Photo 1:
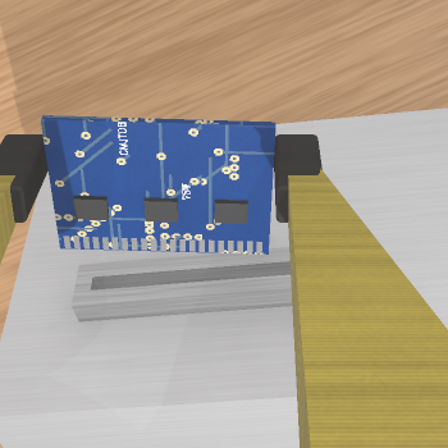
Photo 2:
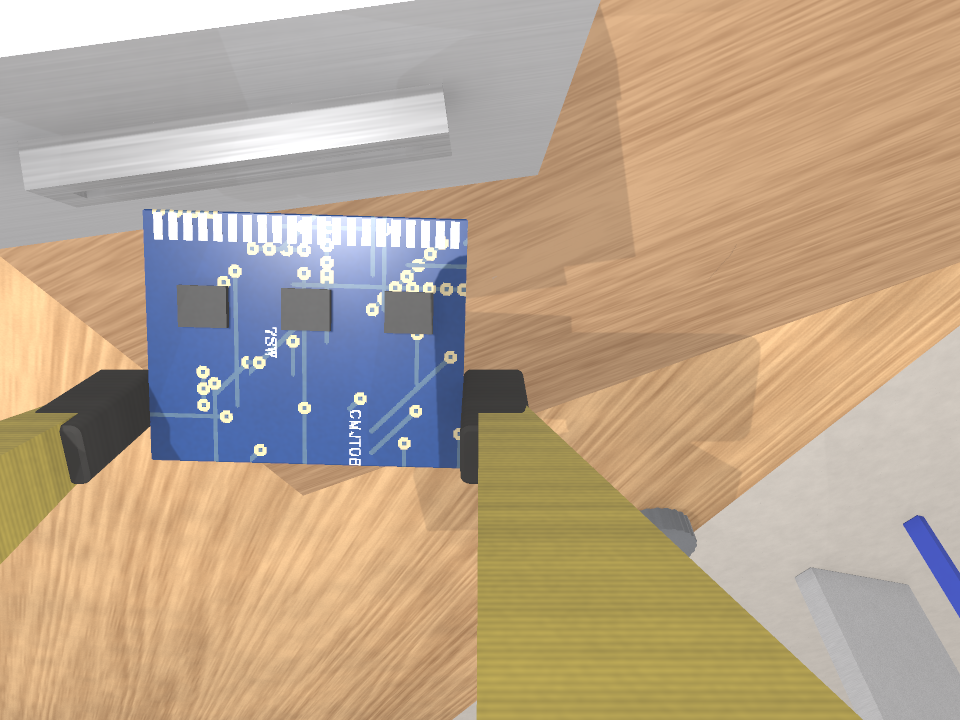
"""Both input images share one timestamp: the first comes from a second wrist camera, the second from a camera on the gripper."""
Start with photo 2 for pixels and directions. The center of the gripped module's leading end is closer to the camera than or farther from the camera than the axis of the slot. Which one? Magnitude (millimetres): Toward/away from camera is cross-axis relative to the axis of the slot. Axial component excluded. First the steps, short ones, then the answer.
Photo 2: leading end at (307, 214), slot at (251, 172)
Photo 1: leading end at (164, 249), slot at (195, 275)
Let g be the gap along the axis, d the offset away from photo 2's camera, and s the offset to the right in photo 2
s ≈ 6.3 mm
In photo 2 it looks 5.9 mm out along the axis: 0.96 g + 0.27 d - 0.01 s = 5.9
In photo 1 it looks -4.6 mm across the axis (right is positive): 0.54 d - 0.84 s = -4.6
Solving: g = 5.9 mm, d = 1.3 mm
Final answer: 1.3 mm farther

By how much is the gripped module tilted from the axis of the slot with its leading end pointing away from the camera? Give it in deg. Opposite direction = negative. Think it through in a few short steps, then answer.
If it were straight, the gripped module would be seen about 78° from end-on
It's seen about 86° from end-on
Its rear end leans 86 - 78 = 8° farther from the camera, so its leading end points closer to the camera
Final answer: -8
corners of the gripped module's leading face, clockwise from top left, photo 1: (63, 243), (267, 249), (267, 255), (61, 249)
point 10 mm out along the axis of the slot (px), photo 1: (186, 246)
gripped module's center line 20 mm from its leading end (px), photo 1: (161, 179)
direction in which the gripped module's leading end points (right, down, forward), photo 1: [-0.03, 0.81, 0.59]
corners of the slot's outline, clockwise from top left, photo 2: (72, 193), (422, 144), (424, 152), (87, 198)
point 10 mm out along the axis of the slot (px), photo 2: (262, 248)
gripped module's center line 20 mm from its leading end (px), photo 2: (307, 360)
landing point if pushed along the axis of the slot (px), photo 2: (301, 172)
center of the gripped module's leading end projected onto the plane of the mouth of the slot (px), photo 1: (170, 265)
